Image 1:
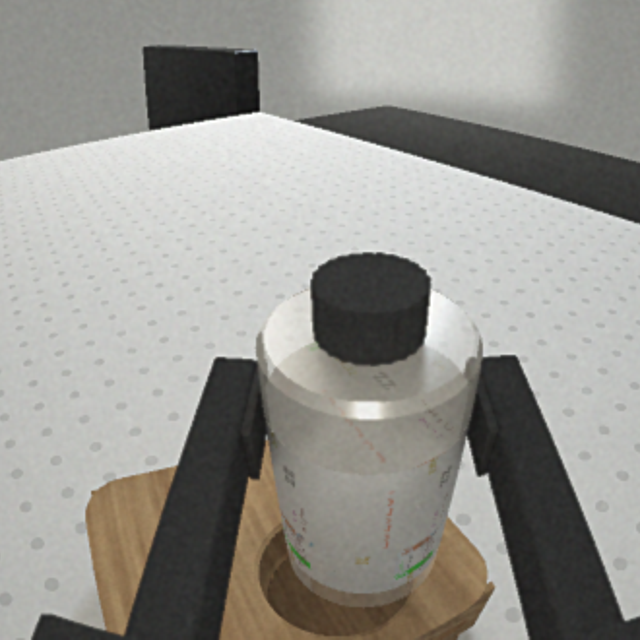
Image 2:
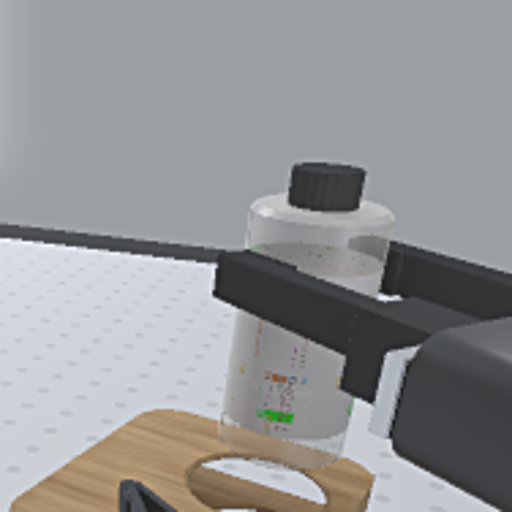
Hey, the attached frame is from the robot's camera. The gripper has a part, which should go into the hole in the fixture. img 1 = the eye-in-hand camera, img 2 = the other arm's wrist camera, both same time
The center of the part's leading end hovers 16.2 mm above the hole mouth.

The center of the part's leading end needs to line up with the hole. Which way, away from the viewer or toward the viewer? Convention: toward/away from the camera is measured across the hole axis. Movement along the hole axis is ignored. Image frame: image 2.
Toward
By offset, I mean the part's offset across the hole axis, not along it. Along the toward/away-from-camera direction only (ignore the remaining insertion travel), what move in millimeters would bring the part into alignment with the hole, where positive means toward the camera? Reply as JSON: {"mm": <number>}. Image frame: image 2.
{"mm": 6.2}
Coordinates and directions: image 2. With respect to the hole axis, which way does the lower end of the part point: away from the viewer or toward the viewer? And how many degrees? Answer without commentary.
0°
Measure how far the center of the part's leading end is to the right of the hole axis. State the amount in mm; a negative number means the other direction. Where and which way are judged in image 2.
5.8
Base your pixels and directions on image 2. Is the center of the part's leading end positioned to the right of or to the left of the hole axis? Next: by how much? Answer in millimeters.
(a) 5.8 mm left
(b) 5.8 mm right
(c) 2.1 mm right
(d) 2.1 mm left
b
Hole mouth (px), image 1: [336, 568]
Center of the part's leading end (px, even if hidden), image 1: [362, 547]
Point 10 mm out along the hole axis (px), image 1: [335, 556]
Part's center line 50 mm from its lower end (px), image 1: [365, 456]
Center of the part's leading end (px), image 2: [278, 444]
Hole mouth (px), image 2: [256, 485]
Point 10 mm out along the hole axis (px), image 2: [259, 463]
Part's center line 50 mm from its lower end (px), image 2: [301, 321]
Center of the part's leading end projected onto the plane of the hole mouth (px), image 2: [272, 480]
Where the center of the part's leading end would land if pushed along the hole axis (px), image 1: [361, 567]
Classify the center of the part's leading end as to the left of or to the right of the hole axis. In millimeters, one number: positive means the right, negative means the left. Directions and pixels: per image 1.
8.5
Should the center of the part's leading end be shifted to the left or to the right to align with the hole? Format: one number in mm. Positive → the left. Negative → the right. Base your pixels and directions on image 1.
8.5
